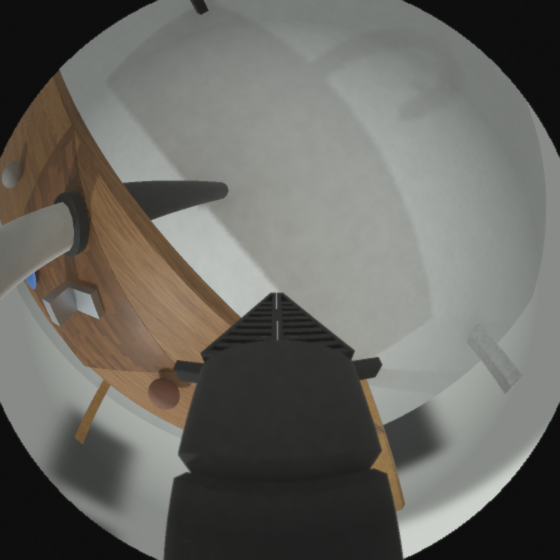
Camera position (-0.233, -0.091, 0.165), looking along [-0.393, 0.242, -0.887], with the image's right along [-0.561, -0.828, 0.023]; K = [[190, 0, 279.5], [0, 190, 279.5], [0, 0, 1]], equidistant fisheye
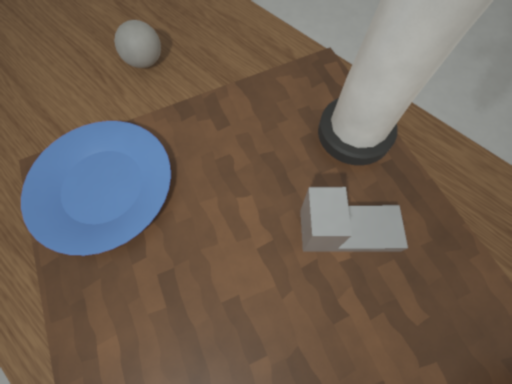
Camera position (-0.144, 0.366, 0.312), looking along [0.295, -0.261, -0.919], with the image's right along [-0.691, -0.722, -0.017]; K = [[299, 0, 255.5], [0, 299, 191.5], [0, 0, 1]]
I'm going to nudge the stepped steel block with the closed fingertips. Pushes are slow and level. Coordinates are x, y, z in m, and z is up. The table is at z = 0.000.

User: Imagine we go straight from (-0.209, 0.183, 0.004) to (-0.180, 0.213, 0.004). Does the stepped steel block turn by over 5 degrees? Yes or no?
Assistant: No
